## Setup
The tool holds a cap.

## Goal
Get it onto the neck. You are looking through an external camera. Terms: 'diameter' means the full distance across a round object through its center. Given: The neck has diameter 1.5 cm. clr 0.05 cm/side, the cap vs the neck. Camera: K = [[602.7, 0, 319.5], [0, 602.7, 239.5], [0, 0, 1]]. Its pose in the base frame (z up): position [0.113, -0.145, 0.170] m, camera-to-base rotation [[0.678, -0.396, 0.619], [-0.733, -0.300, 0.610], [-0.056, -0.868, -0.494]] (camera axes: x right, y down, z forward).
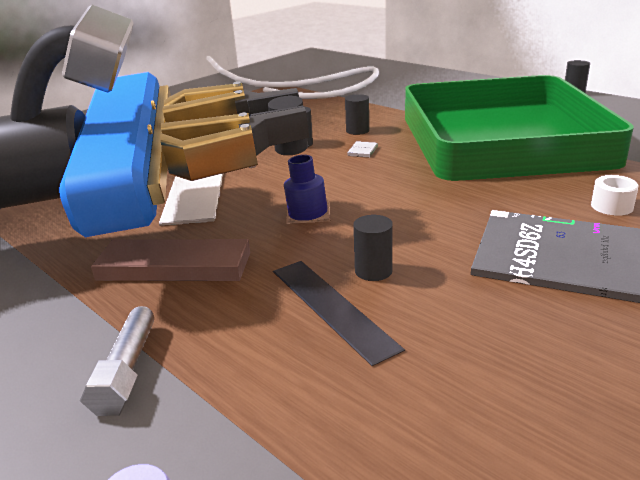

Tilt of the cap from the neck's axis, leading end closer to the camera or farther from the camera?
Farther

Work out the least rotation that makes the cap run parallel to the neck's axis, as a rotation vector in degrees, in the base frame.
[-5, 3, 0]

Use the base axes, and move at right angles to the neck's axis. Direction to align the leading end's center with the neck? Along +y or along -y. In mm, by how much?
0.0 mm

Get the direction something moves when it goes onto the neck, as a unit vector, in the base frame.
[0.05, -0.05, -1.00]

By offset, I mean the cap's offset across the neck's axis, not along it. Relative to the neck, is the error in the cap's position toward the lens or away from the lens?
Toward the lens

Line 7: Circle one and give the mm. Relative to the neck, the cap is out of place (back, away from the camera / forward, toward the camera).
Forward, toward the camera, 3.4 mm

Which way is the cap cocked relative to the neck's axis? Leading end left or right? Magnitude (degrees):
1° left
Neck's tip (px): [300, 159]
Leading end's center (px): [291, 147]
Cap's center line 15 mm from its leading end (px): [288, 124]
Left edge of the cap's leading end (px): [275, 150]
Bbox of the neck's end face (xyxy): [287, 154, 312, 164]
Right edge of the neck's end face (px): [312, 157]
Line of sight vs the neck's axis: 68°
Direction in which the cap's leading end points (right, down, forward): [0.10, 0.81, 0.57]
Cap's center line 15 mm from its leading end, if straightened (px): [287, 123]
